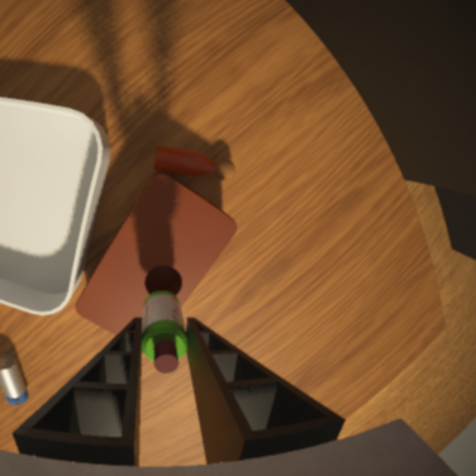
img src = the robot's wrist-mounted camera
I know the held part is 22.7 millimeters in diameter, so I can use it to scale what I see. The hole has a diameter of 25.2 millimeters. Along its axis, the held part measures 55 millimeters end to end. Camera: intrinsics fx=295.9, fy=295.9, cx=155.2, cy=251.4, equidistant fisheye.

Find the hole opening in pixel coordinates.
x=163, y=283
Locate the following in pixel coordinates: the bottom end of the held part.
x=161, y=305
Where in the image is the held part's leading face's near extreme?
x=161, y=292
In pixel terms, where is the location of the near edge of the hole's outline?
x=162, y=265
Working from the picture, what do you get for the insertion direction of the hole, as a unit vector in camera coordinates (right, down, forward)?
[0.01, -0.31, 0.95]
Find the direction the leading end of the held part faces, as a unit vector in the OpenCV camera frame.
[-0.02, -0.32, 0.95]
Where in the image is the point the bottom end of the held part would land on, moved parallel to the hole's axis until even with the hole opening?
x=161, y=292
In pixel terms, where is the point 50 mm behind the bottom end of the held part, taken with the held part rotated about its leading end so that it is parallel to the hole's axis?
x=163, y=356
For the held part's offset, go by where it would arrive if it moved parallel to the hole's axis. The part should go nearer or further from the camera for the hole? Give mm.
Nearer, 6.9 mm.
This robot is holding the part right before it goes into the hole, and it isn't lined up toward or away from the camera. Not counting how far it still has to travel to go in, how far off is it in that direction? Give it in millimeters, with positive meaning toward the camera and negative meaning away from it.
-6.9 mm
